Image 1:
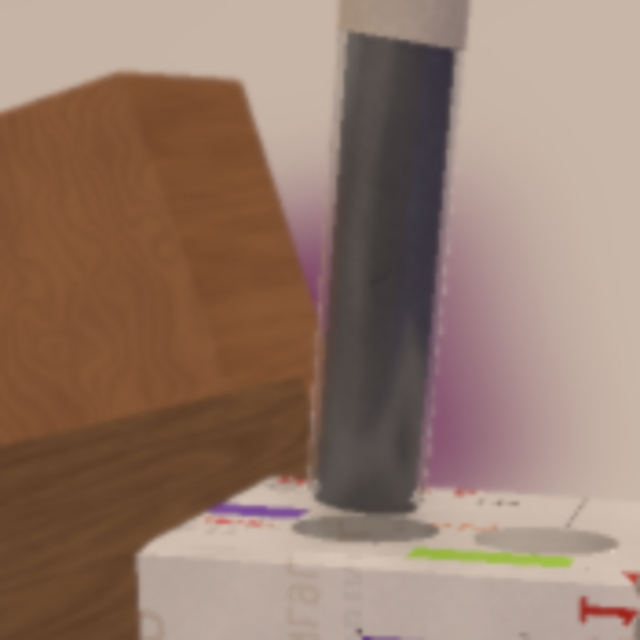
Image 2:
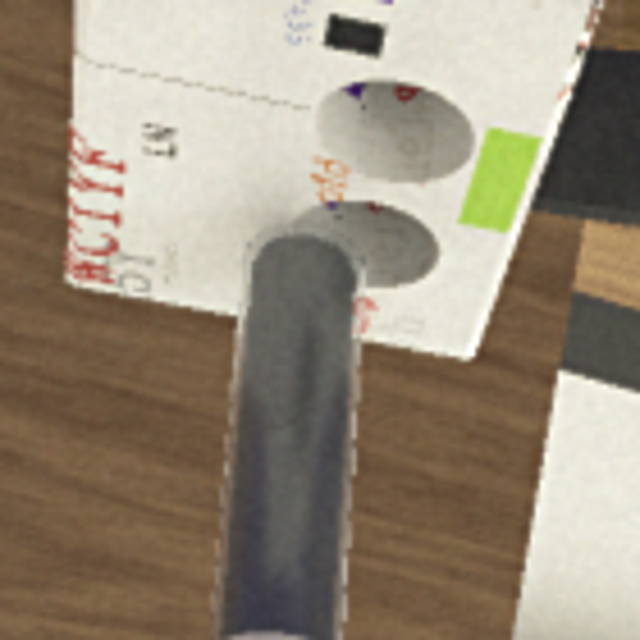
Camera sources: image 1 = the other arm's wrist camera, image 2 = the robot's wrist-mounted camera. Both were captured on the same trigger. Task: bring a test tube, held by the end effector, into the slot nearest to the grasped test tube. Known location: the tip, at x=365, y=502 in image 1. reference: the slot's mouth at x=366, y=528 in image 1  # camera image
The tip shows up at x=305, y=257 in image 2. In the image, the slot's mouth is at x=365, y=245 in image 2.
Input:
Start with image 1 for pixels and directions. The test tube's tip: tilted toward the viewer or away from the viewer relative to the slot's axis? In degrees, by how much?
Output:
Away, 3 degrees
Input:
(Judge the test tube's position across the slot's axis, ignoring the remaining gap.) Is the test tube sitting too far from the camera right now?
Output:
Yes
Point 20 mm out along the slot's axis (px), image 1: x=363, y=271
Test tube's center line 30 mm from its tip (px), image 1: x=395, y=119
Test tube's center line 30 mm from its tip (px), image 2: x=279, y=596
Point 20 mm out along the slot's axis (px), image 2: x=341, y=476
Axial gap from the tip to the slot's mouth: 1.4 mm
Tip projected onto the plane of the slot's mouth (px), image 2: x=306, y=241
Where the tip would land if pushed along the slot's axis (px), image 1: x=365, y=518
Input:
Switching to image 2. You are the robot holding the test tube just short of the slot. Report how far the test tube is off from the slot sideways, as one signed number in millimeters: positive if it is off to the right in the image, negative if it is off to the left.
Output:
-4.5 mm
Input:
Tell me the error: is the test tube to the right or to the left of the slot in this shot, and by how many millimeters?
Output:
To the left, 4.5 millimeters
